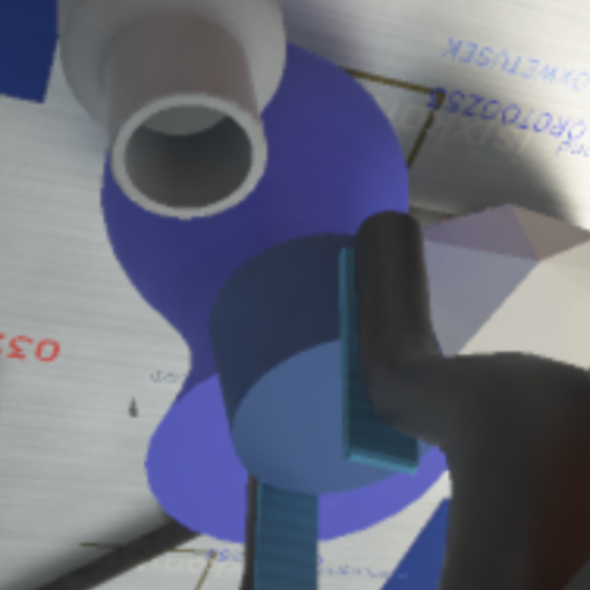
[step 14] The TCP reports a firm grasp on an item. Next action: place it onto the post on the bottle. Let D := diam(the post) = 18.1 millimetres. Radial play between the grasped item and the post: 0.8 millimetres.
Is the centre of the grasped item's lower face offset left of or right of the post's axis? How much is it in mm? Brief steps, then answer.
Leading end at (313, 314), post at (189, 159)
Gap along the axis ≈ 21.4 mm
Pushed straight on, it lands at (286, 189)
Its miss has a component of 89.9 px right
Scale that way ≈ 8.51 px/mm
Offset = 89.9 / 8.51 = 10.6 mm
Answer: 10.6 mm right
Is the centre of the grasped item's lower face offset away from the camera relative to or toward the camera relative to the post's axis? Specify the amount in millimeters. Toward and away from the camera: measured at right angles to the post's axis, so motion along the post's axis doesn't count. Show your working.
Leading end at (313, 314), post at (189, 159)
Gap along the axis ≈ 21.4 mm
Pushed straight on, it lands at (286, 189)
Its miss has a component of 45.7 px away from the camera
Scale that way ≈ 6.77 px/mm
Offset = 45.7 / 6.77 = 6.8 mm
Answer: 6.8 mm away
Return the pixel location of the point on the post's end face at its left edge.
(111, 171)
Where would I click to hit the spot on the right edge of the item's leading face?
(415, 292)
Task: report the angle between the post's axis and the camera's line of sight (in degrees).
38
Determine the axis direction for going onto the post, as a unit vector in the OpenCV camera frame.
[-0.17, -0.74, 0.65]
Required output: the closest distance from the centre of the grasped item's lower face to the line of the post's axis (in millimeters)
12.5
